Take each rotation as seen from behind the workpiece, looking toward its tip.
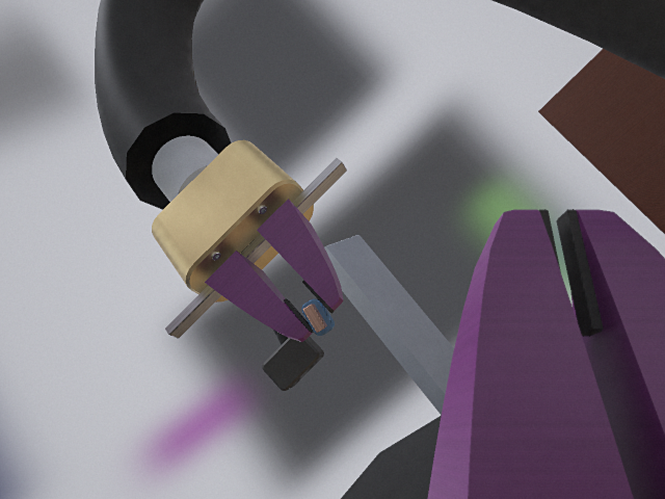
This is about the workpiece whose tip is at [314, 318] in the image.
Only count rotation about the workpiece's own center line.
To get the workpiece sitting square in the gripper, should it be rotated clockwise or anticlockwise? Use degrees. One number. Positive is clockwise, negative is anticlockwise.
13

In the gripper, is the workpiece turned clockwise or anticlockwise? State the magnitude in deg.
anticlockwise, 13 deg
